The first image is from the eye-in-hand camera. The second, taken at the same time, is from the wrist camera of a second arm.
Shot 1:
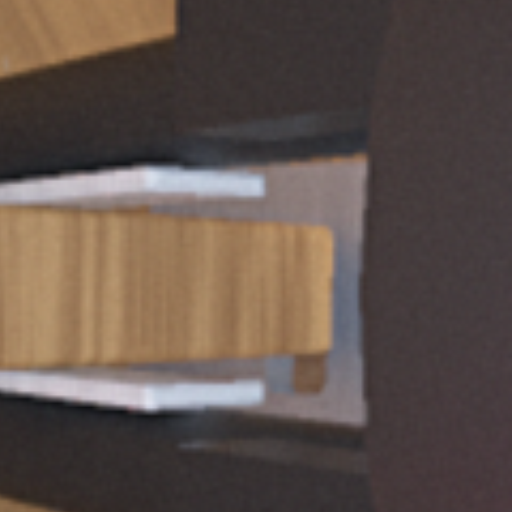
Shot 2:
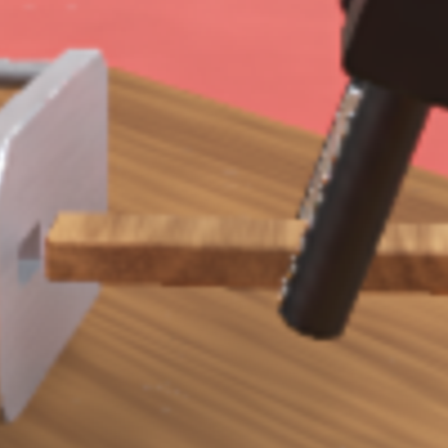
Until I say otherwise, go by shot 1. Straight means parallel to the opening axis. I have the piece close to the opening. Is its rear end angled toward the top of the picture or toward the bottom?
Bottom
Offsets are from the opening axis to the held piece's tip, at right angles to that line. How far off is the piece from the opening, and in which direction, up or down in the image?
4 mm up
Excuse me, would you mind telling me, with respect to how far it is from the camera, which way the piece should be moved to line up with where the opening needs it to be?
Farther from the camera
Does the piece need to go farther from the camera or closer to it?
Farther from the camera, by 2 mm.
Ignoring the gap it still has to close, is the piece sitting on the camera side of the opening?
Yes
